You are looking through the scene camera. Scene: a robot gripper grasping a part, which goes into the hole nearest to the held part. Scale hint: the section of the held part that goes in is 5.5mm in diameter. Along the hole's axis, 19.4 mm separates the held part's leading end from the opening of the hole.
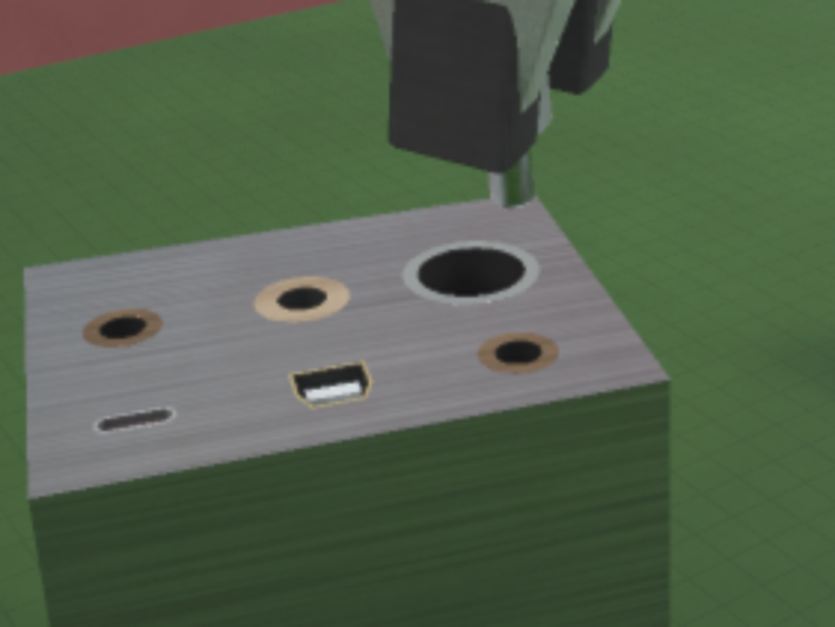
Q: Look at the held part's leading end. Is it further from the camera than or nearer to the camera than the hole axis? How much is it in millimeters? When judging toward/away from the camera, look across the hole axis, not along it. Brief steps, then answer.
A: Tip at [514, 200], hole at [518, 352]
Gap along the axis ≈ 19.4 mm
Pushed straight in, it lands at [519, 341]
Its miss has a component of 11.2 px further from the camera
Scale that way ≈ 4.04 px/mm
Offset = 11.2 / 4.04 = 2.8 mm
Answer: further, 2.8 mm
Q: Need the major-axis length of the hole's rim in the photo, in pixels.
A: 48 px
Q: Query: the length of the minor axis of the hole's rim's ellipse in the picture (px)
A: 24 px
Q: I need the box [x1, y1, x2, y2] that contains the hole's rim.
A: [494, 340, 542, 365]
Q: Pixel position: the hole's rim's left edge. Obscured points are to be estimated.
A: [494, 353]
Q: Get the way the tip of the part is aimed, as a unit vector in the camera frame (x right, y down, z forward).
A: [0.10, 0.88, 0.47]
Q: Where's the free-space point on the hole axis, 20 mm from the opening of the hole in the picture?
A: [513, 205]
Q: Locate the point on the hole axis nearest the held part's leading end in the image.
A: [513, 210]
